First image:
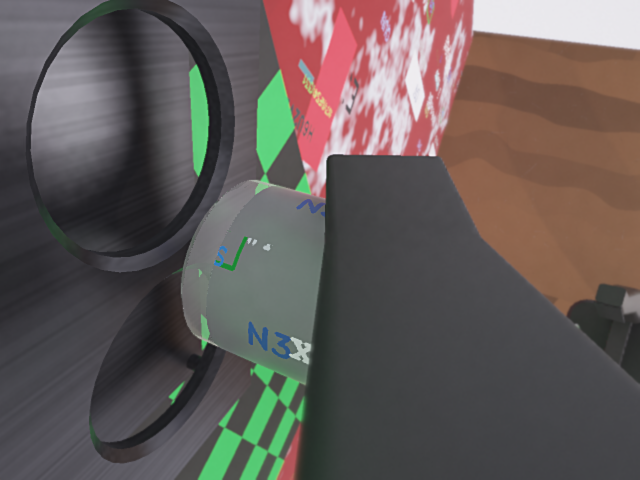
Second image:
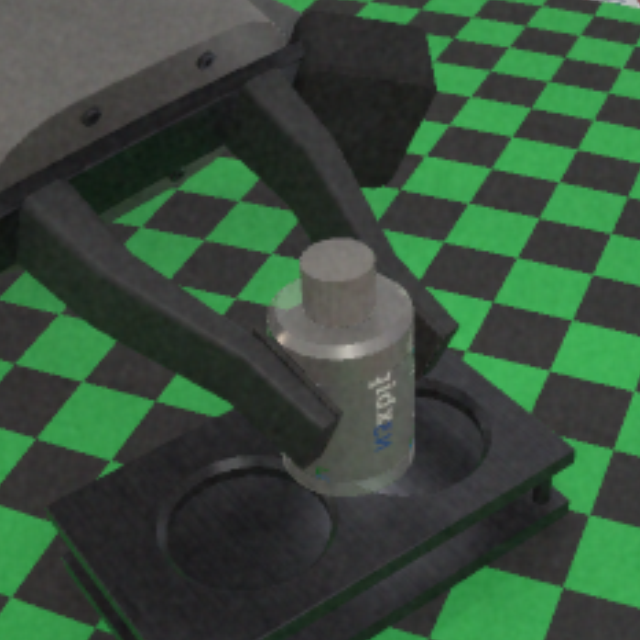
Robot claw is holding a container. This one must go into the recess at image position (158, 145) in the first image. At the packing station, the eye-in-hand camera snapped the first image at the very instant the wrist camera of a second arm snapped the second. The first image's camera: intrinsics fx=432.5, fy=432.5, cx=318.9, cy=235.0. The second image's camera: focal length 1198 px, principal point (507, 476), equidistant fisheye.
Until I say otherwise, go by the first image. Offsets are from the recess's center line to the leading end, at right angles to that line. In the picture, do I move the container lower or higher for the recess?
Move it higher in the picture.

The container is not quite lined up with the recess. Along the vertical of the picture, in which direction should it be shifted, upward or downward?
Upward

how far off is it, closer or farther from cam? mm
farther, 16.3 mm

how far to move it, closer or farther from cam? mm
closer, 16.3 mm
